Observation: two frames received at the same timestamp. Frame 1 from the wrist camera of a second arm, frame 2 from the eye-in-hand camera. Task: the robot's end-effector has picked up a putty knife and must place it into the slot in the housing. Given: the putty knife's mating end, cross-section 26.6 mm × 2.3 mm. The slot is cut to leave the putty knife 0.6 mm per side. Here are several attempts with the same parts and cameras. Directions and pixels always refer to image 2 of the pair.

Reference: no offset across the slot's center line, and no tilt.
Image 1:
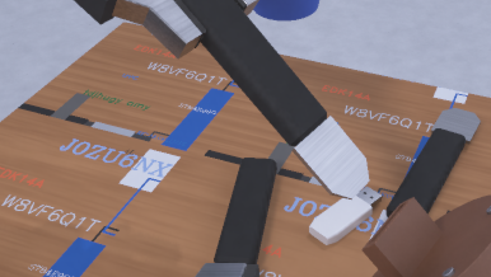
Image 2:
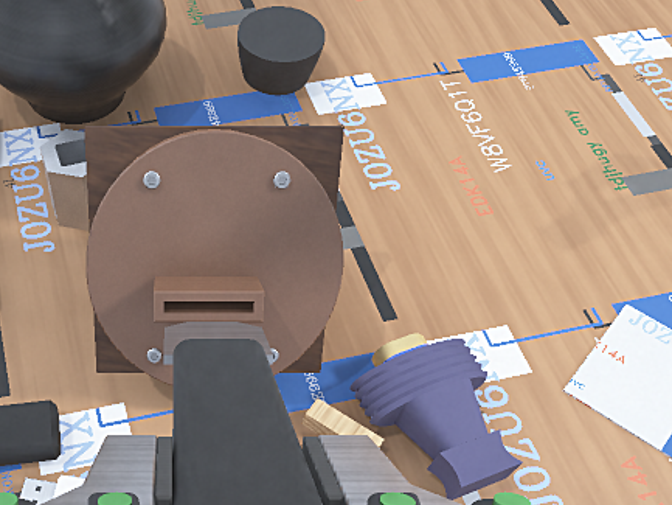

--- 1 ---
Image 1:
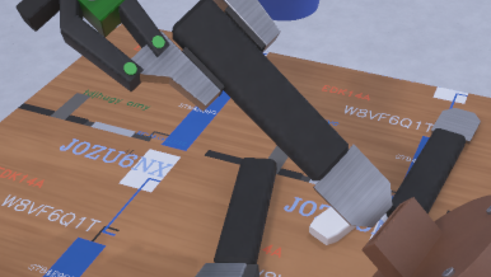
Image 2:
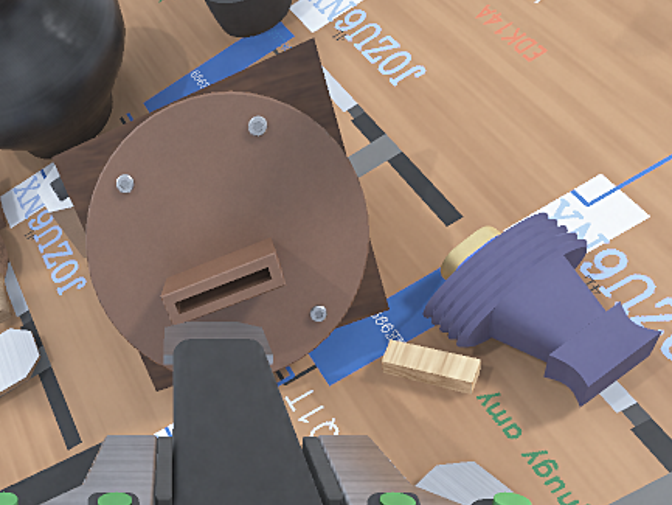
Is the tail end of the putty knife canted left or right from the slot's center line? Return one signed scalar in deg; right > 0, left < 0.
4.3
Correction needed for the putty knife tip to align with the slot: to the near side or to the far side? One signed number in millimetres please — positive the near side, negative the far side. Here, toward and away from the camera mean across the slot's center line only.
8.9
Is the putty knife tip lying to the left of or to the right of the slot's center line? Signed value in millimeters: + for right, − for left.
-2.4
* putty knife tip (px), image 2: (211, 323)

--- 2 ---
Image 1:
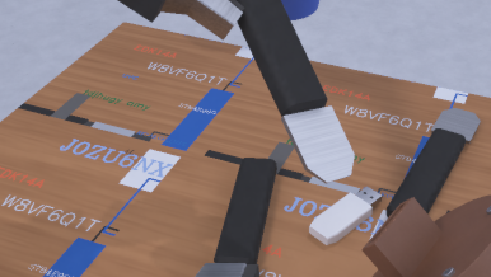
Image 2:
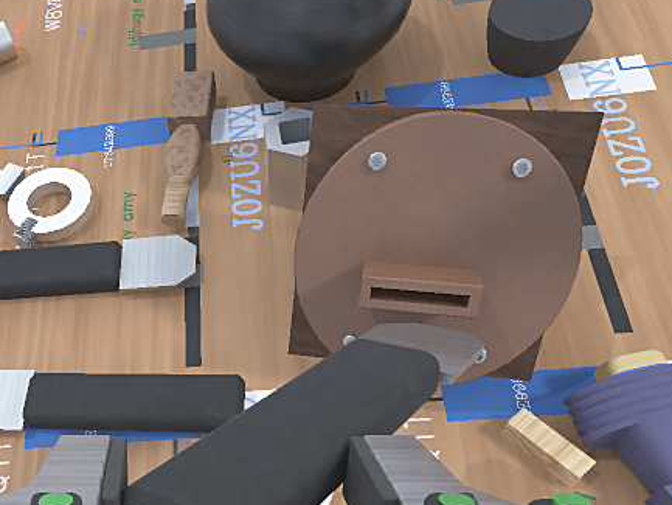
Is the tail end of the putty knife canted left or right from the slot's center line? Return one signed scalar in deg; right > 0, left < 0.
-21.3
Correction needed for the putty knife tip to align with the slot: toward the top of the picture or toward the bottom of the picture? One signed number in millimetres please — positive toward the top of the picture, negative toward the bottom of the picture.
1.0
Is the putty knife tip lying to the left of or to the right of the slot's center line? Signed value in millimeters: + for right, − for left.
4.5
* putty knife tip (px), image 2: (439, 329)
